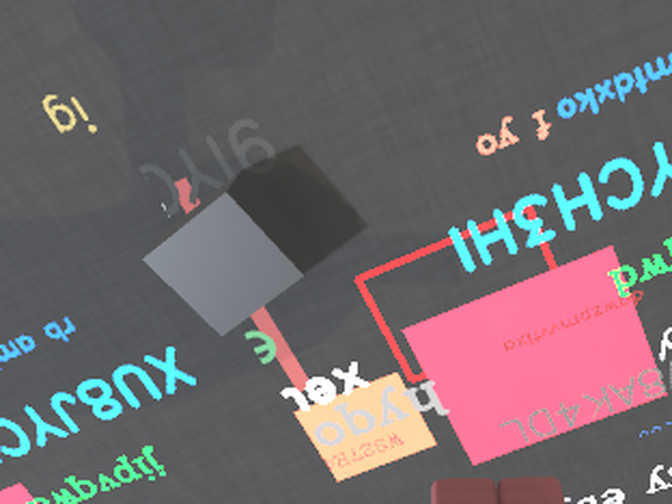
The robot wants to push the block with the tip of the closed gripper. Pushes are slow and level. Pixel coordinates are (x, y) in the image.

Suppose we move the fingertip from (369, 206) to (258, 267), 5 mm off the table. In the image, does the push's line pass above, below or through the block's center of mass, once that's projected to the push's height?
Below it

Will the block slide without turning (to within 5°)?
No
